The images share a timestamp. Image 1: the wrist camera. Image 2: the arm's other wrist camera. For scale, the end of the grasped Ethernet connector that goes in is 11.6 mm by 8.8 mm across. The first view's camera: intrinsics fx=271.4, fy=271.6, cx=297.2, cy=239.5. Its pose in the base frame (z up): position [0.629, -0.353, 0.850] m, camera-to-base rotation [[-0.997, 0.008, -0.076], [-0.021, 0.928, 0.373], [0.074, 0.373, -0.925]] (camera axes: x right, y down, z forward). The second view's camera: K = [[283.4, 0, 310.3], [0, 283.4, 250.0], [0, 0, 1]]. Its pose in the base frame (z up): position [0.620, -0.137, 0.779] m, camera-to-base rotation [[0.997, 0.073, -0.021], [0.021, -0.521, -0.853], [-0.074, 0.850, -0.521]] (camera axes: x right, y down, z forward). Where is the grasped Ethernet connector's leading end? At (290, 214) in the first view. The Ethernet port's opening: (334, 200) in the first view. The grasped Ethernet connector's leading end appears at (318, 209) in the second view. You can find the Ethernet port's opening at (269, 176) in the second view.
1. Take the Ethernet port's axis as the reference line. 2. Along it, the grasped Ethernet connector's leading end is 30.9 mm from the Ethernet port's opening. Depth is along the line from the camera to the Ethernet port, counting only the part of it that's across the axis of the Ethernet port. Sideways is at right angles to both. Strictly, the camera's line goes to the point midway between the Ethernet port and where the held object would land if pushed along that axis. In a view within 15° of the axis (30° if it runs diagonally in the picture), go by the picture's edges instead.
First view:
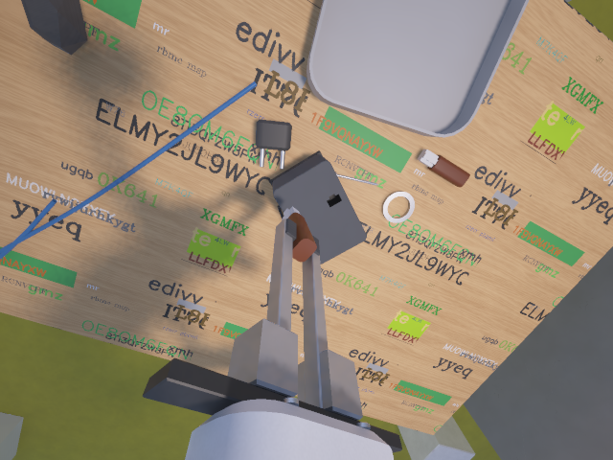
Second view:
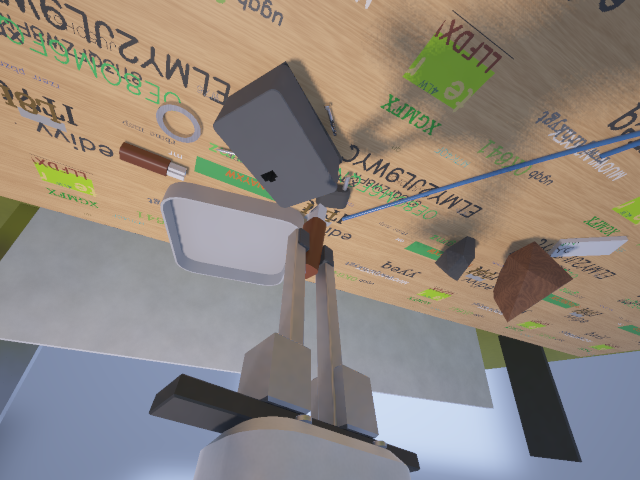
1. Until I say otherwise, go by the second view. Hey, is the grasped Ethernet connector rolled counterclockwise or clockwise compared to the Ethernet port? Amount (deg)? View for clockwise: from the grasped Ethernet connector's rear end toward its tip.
20° counterclockwise
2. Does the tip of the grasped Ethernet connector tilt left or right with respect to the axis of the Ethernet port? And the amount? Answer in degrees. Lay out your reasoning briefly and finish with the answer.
Tip at (318, 209)
30 mm back along its center line: (311, 241)
If it were straight, that would be at (313, 243)
The difference has a component of 3.0 px left
At about 1.54 px/mm, that's 3.0 / 1.54 = 1.9 mm
Its rear end leans asin(1.9 / 30) = 4° that way, so its tip points right
=> 4° right
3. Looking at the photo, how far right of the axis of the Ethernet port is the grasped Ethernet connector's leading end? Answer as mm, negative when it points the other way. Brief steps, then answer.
Tip at (318, 209), Ethernet port at (269, 176)
Gap along the axis ≈ 30.9 mm
Pushed straight in, it lands at (322, 180)
Its miss has a component of 52.9 px right
Scale that way ≈ 1.3 px/mm
Offset = 52.9 / 1.3 = 40.7 mm
=> 40.7
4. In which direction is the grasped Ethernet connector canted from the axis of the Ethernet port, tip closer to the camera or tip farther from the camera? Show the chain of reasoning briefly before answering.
If it were straight, the grasped Ethernet connector would be seen about 46° from end-on
It's seen about 43° from end-on
Its rear end leans 46 - 43 = 3° closer to the camera, so its tip points farther from the camera
=> Farther
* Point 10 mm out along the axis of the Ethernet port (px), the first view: (337, 204)
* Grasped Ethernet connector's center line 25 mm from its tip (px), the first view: (295, 228)
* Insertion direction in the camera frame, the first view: [-0.11, -0.44, 0.89]
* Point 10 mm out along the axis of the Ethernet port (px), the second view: (266, 184)
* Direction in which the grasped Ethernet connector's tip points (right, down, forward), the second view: [0.17, -0.77, 0.62]
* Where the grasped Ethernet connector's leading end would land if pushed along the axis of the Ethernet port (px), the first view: (287, 201)
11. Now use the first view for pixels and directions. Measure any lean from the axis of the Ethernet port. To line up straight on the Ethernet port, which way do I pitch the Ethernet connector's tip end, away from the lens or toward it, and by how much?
Away from the lens, 4°
